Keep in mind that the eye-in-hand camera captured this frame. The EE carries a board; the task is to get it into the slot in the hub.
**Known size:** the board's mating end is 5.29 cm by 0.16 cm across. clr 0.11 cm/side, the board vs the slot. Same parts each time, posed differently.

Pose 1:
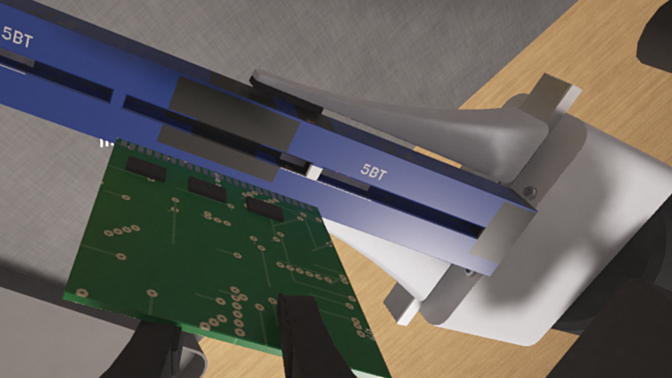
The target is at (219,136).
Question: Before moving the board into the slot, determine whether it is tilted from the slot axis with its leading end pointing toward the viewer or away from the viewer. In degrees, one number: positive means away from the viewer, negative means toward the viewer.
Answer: -1

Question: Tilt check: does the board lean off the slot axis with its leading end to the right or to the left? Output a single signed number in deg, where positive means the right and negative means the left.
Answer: -3

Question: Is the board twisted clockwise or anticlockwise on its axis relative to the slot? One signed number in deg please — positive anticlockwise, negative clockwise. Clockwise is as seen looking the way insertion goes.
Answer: -1

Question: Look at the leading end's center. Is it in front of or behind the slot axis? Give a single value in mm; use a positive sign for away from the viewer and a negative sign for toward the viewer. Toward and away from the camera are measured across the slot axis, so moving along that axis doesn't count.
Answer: +3

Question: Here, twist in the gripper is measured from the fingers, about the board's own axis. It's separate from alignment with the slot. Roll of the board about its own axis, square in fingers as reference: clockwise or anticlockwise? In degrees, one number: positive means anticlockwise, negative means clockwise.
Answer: -21

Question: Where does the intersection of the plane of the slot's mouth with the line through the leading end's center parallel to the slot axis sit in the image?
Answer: (221,146)

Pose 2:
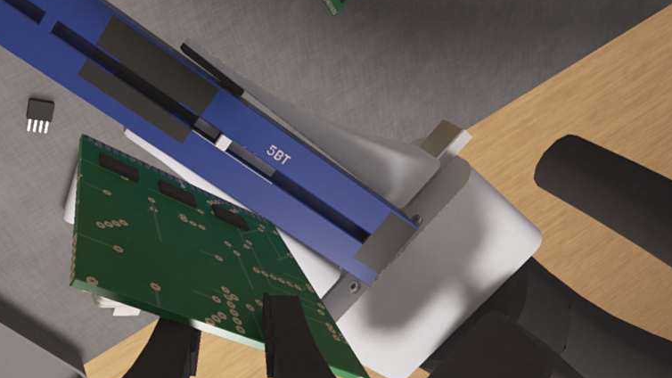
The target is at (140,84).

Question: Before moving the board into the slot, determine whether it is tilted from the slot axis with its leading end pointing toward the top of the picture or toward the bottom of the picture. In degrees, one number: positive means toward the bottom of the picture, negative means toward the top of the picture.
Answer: -6

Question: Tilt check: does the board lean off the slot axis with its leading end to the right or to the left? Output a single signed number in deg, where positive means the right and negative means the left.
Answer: -10

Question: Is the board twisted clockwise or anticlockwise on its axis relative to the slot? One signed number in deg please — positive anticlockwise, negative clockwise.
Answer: +5

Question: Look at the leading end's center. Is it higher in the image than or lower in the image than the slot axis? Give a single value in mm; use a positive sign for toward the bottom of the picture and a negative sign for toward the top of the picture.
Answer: +20

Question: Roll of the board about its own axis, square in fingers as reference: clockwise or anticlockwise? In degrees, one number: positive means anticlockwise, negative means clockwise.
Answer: -31

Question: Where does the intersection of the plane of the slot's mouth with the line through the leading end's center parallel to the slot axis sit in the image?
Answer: (186,151)
